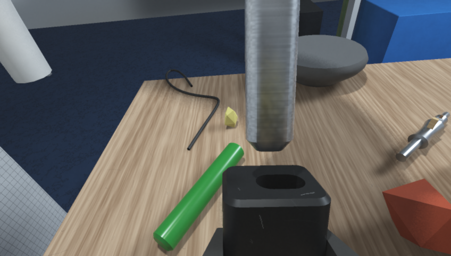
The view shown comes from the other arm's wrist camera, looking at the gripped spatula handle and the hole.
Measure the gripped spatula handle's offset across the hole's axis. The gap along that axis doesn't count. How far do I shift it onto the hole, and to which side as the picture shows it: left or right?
4.5 mm to the right

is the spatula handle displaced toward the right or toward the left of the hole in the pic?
toward the left

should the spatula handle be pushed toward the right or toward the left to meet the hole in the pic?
toward the right
